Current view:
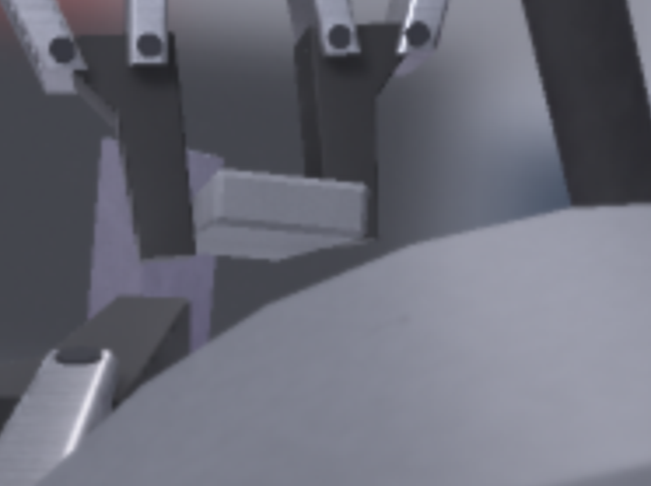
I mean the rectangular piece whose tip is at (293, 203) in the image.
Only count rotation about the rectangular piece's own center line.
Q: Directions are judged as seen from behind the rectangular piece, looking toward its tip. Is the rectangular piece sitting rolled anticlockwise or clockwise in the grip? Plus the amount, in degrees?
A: anticlockwise, 10.0°
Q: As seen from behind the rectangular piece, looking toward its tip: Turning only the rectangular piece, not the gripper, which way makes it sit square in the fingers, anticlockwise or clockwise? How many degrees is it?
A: clockwise, 10.0°
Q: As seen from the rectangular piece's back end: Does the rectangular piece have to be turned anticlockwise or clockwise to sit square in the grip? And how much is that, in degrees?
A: clockwise, 10.0°
